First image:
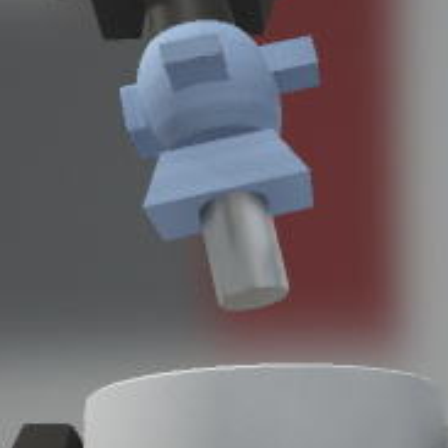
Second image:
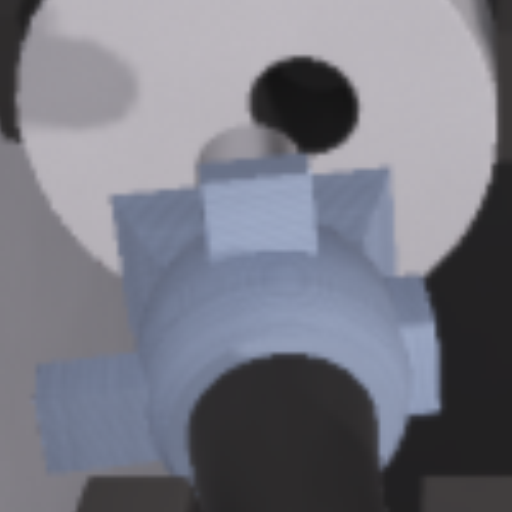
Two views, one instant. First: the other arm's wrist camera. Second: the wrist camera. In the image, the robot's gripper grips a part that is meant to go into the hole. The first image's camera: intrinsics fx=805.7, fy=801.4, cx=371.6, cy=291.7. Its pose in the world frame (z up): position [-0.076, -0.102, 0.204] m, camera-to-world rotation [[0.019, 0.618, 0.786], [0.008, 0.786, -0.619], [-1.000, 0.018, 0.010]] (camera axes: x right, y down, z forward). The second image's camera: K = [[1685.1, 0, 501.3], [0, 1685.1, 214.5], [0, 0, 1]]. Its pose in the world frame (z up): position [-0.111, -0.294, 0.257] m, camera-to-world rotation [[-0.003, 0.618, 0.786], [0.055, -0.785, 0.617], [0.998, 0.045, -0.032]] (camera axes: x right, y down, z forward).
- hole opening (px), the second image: (304, 106)
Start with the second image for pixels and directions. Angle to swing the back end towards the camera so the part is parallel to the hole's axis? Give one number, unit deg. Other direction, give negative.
-5
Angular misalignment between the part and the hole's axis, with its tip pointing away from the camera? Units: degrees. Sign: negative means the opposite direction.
5
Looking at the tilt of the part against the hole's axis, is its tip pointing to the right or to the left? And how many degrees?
11 degrees left
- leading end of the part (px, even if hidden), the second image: (249, 171)
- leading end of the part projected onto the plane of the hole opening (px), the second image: (268, 102)
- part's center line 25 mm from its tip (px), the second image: (265, 296)
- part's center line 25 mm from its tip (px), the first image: (223, 161)
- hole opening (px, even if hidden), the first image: (230, 399)
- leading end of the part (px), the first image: (254, 298)
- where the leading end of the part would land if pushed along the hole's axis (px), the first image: (255, 397)
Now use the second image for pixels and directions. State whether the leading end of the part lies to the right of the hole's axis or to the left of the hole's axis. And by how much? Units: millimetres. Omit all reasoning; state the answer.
4.0 mm left
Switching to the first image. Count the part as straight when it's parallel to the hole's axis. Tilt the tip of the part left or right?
Left
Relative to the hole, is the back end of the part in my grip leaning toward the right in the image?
No
